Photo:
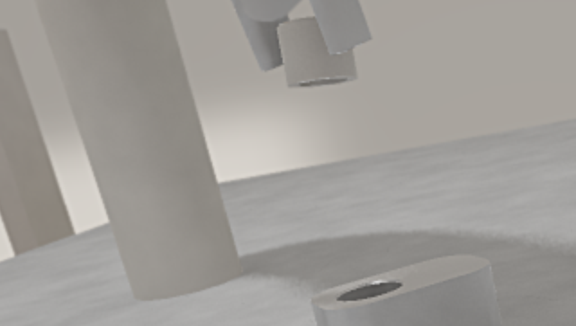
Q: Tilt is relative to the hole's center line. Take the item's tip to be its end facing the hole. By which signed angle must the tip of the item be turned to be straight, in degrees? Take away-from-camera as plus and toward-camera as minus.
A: +4.8°
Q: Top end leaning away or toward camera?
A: away
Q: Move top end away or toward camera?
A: toward
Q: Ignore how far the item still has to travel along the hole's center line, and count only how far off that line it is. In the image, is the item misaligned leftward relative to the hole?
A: No
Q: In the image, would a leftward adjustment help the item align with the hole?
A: Yes
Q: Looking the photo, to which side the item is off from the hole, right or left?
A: Right
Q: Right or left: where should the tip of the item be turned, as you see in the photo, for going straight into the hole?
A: right
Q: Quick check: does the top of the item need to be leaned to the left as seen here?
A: Yes.
